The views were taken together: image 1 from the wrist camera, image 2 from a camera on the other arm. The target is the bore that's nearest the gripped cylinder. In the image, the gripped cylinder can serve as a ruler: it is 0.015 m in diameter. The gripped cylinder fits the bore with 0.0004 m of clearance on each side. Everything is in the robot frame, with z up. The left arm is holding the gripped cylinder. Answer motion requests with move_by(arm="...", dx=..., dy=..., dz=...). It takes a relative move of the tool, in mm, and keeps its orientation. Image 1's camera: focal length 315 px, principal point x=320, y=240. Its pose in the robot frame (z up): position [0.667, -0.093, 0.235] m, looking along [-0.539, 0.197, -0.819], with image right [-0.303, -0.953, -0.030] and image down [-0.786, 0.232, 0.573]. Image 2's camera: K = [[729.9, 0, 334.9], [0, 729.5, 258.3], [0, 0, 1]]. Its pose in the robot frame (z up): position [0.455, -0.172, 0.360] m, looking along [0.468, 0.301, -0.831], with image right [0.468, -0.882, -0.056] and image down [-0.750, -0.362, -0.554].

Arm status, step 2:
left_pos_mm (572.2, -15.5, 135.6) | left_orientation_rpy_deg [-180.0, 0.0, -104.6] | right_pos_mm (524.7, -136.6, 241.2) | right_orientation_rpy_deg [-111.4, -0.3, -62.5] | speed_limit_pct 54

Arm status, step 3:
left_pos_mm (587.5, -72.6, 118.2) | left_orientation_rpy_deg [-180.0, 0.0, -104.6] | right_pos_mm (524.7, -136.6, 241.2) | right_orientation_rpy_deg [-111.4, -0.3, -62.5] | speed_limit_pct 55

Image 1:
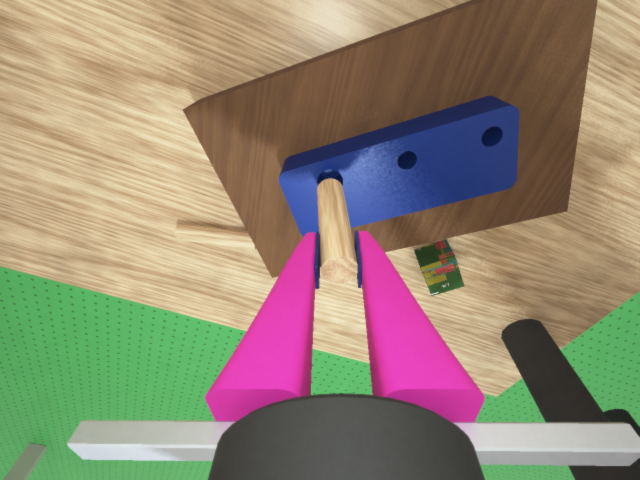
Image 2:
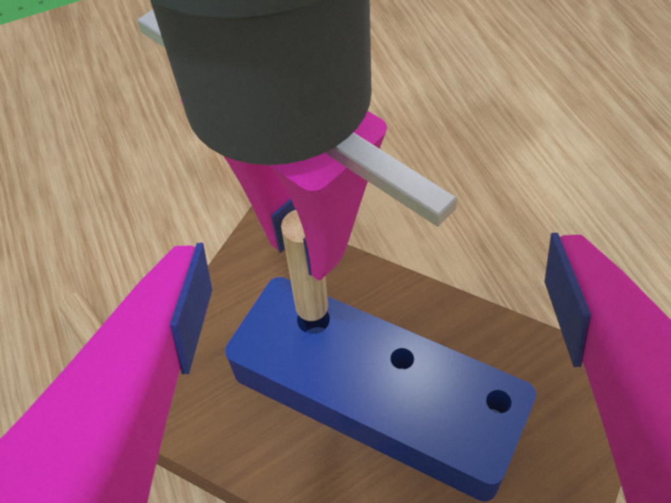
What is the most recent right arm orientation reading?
[-111.4, -0.3, -62.5]

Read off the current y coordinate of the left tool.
-72.6

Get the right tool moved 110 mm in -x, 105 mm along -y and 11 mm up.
move_by(arm="right", dx=-110.0, dy=-105.0, dz=11.0)
